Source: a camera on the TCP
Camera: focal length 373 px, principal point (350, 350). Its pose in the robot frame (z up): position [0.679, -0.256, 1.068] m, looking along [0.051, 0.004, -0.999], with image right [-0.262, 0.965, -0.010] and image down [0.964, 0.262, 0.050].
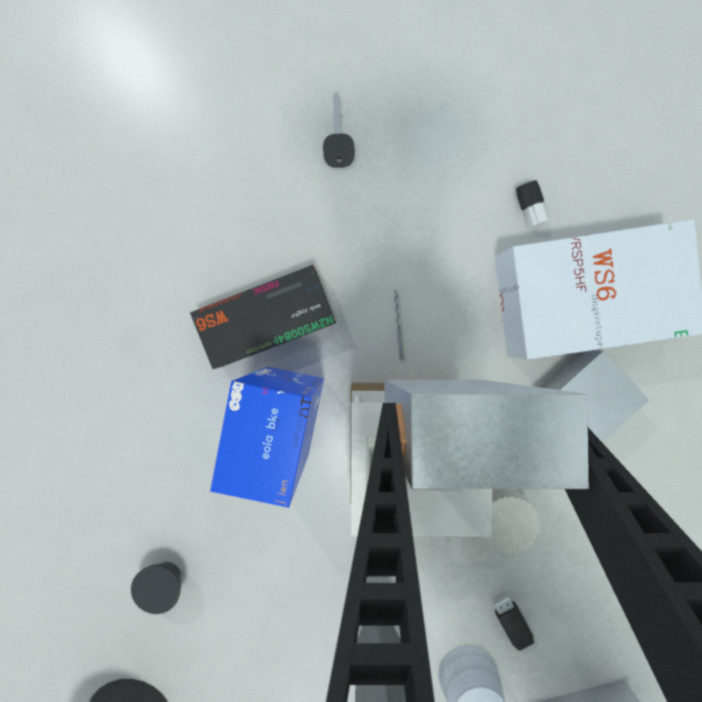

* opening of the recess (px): (416, 464)
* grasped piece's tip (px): (433, 405)
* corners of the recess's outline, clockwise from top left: (368, 437), (463, 437), (463, 492), (368, 491)
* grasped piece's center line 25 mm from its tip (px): (444, 411)
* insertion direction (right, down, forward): [0.01, -0.05, 1.00]
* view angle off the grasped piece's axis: 14.0°
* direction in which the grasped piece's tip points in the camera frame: [0.00, 0.03, 1.00]
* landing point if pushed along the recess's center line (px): (423, 396)
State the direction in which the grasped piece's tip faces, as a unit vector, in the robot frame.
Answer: [0.08, 0.01, -1.00]
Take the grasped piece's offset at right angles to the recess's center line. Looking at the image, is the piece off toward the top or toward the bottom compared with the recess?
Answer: It's off toward the top of the image.
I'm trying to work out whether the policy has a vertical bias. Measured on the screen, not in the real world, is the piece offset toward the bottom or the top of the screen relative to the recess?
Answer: Top
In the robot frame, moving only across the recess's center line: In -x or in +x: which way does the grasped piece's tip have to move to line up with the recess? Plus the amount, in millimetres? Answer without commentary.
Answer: +x, 42 mm
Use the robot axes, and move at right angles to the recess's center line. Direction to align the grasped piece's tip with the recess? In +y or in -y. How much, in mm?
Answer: +y, 7 mm
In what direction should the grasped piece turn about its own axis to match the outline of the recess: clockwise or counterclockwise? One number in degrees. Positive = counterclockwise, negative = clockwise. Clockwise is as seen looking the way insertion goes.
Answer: 0.0
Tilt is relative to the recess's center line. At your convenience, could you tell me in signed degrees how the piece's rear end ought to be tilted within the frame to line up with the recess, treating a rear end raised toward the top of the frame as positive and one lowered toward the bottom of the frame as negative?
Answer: -4.5°
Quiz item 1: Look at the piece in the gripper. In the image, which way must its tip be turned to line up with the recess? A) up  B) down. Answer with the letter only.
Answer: A
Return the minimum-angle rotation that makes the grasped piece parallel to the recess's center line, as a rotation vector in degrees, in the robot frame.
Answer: [-1, 5, 0]
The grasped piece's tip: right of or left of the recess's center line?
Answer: right
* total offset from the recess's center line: 43 mm
